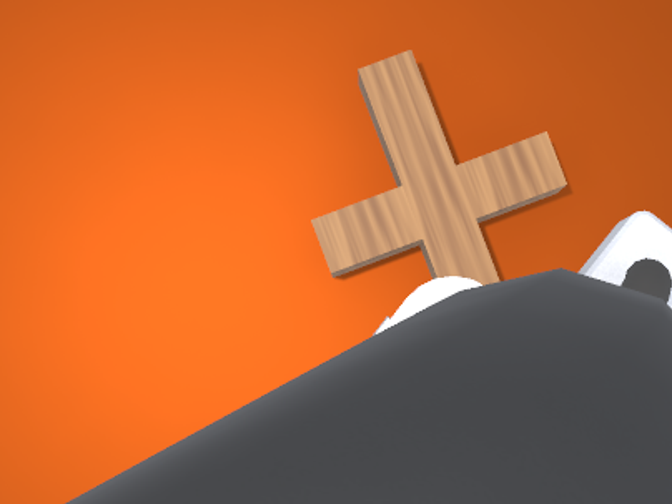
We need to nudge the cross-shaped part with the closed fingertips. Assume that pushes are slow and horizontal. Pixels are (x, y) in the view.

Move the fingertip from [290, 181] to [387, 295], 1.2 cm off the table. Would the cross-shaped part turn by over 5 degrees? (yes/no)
yes
